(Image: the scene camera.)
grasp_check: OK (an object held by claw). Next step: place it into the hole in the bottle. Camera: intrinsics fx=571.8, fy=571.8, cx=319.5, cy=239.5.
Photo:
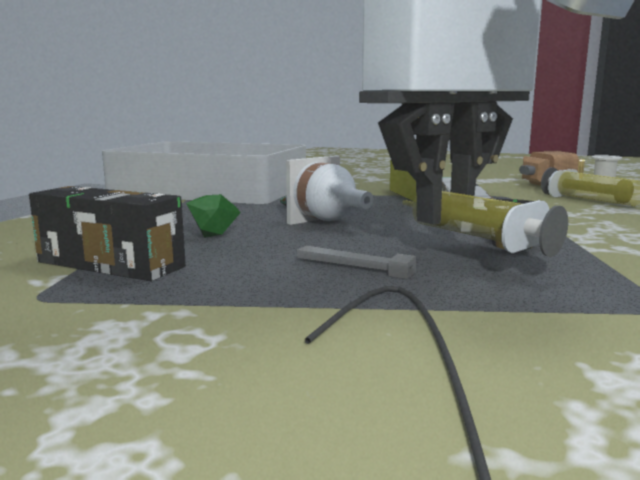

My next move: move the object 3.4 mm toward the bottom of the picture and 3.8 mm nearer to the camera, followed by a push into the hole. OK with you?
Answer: Not yet. That move goes the wrong way. Tilt the object's rear end 2.5° nearer to the camera, pivoting on its tip. Shift the object 3.4 mm toward the bottom of the picture and 3.8 mm further from the camera. Then push it straight in.
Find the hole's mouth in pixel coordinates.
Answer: (367, 200)
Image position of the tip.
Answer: (403, 202)
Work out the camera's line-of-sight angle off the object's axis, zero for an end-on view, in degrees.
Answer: 50.1
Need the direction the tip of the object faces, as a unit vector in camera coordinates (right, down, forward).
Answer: [-0.65, -0.19, 0.73]
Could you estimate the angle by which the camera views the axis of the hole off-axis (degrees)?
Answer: 44.0
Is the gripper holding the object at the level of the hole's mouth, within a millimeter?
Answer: no
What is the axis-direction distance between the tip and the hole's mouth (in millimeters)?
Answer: 37.1
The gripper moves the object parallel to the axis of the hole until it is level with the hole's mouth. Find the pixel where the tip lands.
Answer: (364, 194)
